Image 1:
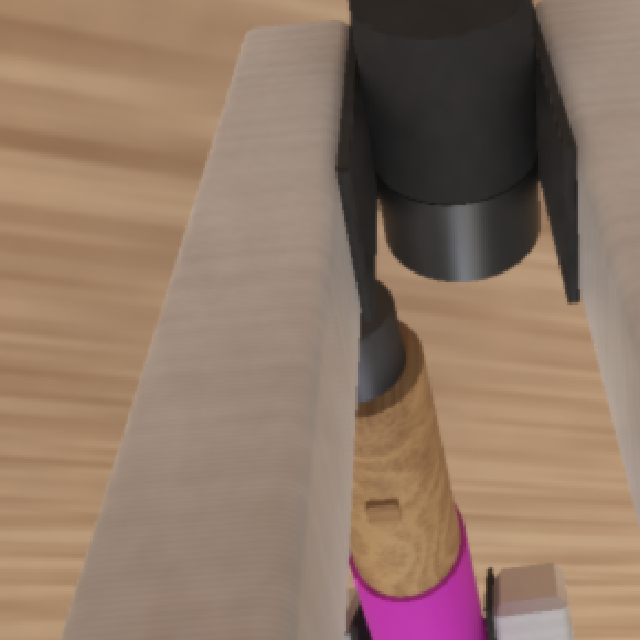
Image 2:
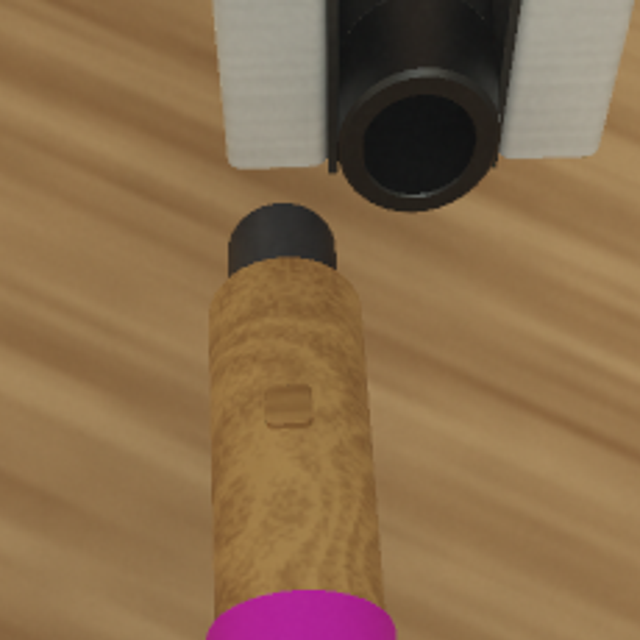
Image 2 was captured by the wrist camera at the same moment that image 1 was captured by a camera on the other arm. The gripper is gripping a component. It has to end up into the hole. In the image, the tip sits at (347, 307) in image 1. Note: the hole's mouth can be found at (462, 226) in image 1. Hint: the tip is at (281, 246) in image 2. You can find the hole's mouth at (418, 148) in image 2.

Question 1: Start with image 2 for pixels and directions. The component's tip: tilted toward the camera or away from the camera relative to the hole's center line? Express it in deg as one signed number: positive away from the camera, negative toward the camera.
+1
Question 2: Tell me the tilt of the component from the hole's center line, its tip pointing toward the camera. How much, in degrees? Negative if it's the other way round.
-1
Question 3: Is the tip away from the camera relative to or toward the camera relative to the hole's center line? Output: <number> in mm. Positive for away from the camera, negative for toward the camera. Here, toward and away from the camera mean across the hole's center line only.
+0.3
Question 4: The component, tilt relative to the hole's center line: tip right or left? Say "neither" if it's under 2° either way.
Left
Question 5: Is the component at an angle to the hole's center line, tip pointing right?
No
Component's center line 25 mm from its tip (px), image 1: (389, 473)
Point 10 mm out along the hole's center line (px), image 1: (470, 305)
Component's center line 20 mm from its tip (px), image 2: (291, 445)
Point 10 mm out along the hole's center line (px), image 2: (422, 242)
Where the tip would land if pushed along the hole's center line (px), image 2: (282, 160)
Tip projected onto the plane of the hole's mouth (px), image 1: (332, 234)
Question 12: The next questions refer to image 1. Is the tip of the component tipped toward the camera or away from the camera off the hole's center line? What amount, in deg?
2° away
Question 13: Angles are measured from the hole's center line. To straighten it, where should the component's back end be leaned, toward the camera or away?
It should be leaned away from the camera.
